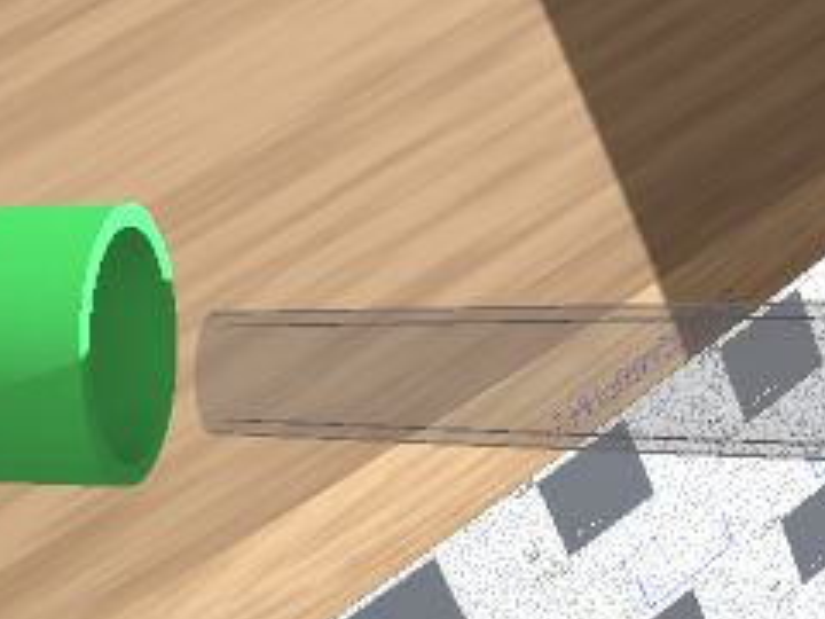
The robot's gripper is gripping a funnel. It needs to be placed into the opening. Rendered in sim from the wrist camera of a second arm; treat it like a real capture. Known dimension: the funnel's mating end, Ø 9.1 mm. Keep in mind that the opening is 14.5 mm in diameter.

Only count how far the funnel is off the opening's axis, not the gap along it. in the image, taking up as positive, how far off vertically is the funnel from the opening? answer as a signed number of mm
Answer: -1.6 mm
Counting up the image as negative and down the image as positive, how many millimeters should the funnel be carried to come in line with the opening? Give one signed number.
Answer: -1.6 mm
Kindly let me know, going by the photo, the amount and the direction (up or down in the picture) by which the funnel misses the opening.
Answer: Down, 1.6 mm
